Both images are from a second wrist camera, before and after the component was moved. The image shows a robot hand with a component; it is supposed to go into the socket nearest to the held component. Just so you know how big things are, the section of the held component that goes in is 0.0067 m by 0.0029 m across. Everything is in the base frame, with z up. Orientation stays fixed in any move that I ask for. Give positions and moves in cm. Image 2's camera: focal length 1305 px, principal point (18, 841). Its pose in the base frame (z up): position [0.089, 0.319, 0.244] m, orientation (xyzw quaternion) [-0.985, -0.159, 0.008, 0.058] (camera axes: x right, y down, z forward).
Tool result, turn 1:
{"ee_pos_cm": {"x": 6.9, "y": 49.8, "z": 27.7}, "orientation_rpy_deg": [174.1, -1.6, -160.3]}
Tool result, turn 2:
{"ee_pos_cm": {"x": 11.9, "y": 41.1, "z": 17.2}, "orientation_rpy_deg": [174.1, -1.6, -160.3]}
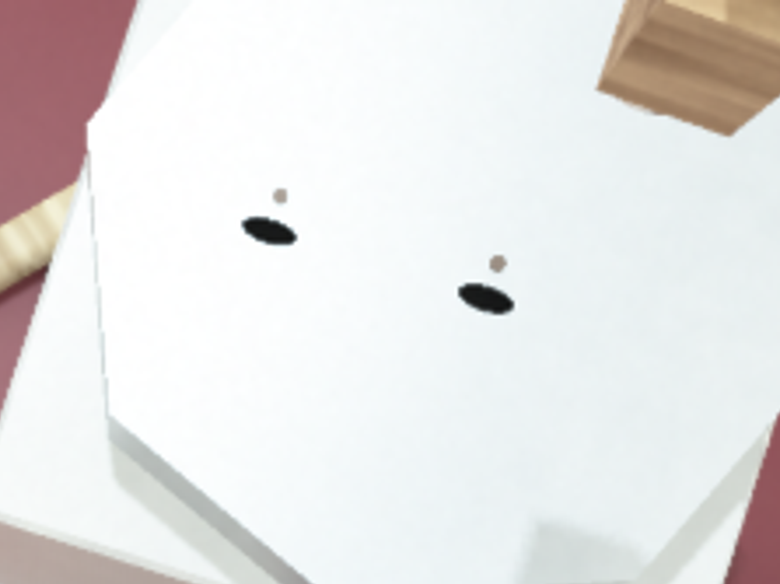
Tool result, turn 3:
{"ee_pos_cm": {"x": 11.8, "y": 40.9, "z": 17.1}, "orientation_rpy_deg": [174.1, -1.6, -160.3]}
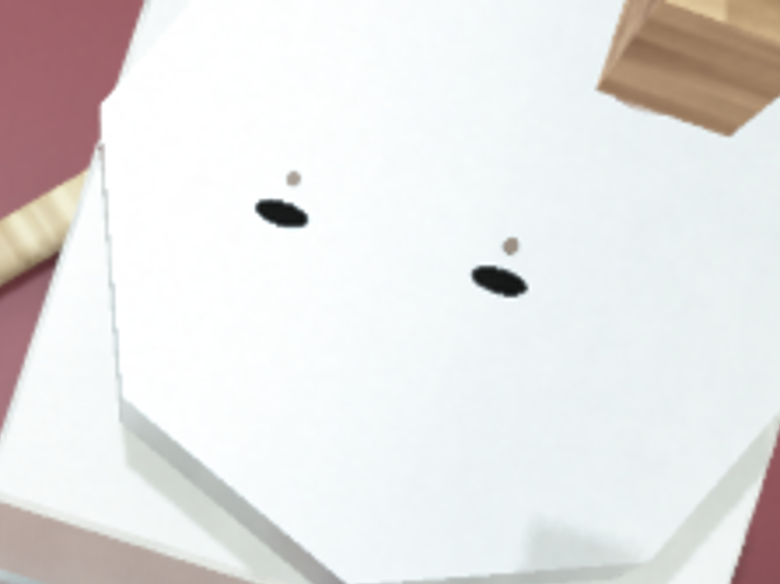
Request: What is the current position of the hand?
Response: {"x": 11.8, "y": 40.9, "z": 17.1}
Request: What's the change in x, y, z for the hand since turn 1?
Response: {"x": 4.9, "y": -8.9, "z": -10.6}
